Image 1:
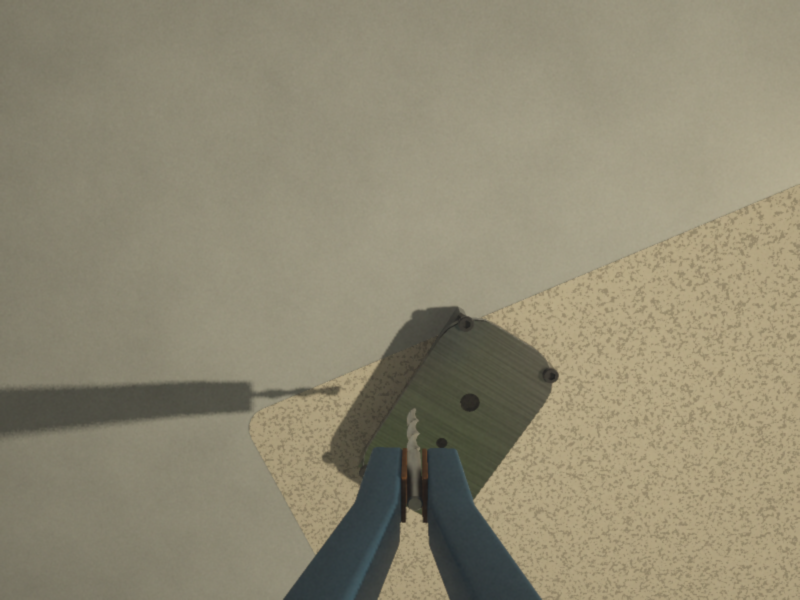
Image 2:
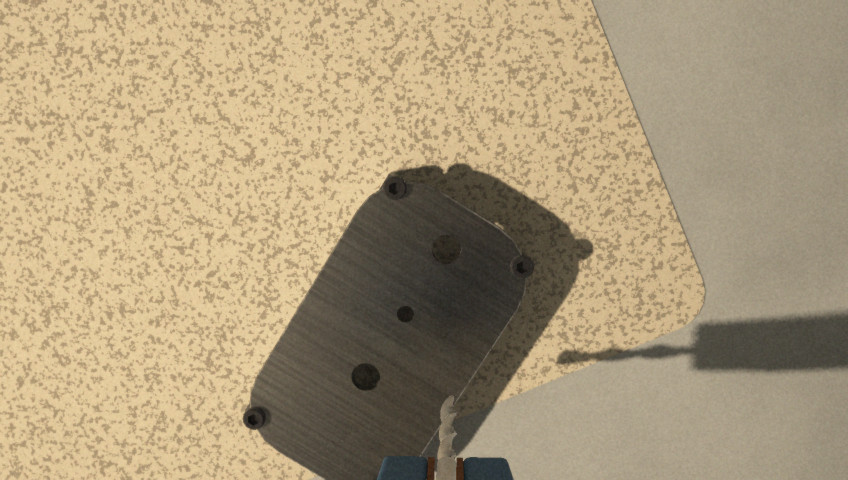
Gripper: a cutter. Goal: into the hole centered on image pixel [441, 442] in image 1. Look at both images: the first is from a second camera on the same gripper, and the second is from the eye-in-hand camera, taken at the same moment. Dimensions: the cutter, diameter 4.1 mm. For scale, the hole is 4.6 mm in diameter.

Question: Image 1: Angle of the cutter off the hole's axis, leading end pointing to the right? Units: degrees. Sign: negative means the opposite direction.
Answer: -1
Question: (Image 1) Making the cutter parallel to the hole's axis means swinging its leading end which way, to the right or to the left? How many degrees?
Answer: Right, 1°
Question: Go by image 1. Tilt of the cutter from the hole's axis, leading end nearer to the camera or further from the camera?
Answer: Further
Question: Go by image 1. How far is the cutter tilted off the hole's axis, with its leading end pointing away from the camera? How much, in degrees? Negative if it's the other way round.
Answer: 2
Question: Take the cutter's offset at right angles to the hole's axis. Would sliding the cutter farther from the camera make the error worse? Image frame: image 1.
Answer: No
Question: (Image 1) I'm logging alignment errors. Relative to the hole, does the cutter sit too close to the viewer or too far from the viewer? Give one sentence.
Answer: It sits too close to the viewer.
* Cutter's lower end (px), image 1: (412, 412)
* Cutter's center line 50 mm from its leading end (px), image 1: (414, 489)
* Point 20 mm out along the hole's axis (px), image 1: (444, 470)
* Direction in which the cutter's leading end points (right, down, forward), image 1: [0.02, -0.17, 0.98]
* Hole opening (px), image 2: (405, 314)
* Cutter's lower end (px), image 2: (449, 402)
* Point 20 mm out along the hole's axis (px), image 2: (400, 335)
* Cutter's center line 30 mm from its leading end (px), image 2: (447, 461)
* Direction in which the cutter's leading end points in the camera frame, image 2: [0.05, -0.18, 0.98]
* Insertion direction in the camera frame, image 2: [0.04, -0.15, 0.99]
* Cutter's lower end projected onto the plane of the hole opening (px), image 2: (449, 384)
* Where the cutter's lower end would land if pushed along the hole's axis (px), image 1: (412, 398)
